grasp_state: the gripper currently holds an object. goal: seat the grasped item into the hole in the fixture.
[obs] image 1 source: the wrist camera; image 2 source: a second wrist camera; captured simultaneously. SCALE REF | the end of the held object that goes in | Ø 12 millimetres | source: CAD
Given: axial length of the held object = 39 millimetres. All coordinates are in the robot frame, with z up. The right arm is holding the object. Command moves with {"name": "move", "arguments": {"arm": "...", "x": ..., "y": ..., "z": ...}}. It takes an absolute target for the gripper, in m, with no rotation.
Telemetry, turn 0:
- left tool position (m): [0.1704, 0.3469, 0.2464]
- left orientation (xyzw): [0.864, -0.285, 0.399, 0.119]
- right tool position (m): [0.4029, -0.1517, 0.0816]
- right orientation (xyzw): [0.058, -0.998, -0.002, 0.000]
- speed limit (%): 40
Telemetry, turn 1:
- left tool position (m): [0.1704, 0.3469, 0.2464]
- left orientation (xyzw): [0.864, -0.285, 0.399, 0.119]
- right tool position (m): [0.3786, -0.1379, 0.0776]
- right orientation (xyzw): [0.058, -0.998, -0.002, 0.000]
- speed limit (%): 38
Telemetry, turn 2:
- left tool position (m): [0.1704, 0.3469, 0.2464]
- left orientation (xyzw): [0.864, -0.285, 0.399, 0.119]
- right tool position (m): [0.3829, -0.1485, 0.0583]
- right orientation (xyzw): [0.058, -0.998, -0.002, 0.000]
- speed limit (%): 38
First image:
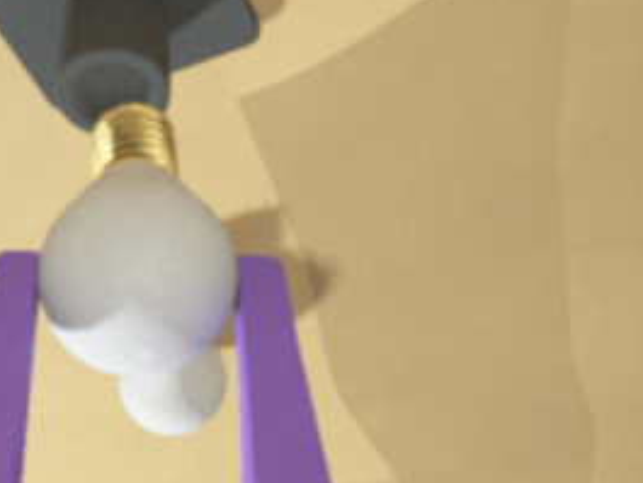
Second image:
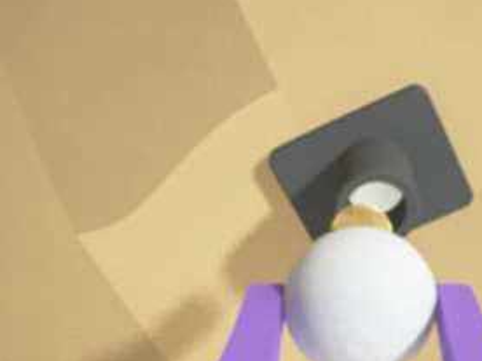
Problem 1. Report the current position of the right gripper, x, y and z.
[0.3829, -0.1485, 0.0583]
